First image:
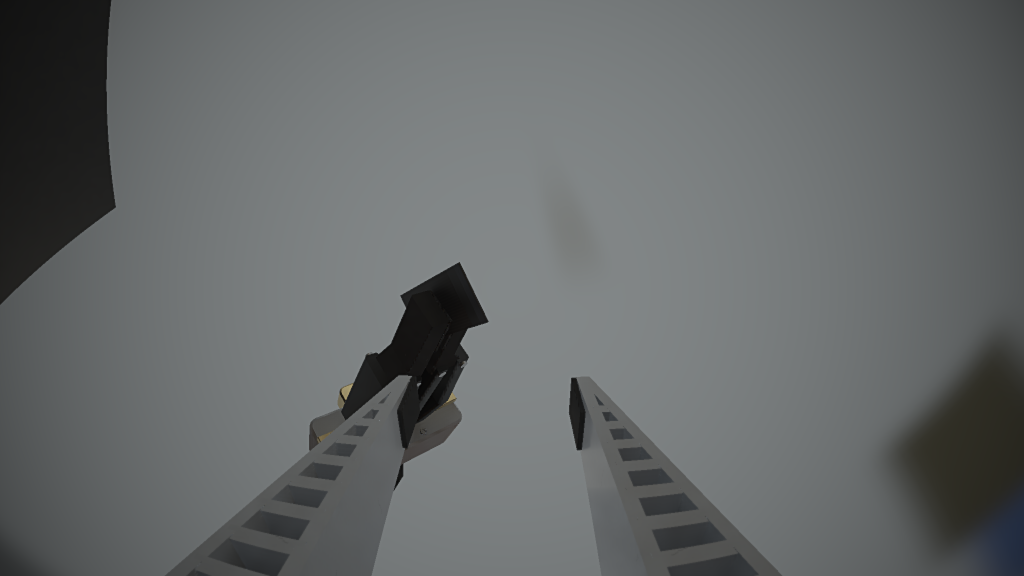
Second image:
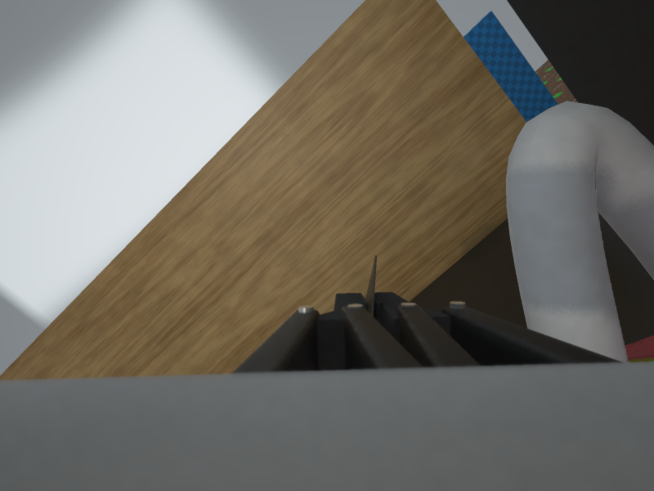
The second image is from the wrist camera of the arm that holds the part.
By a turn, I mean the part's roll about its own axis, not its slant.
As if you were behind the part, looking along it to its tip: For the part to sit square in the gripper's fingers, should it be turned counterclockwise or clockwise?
Counterclockwise
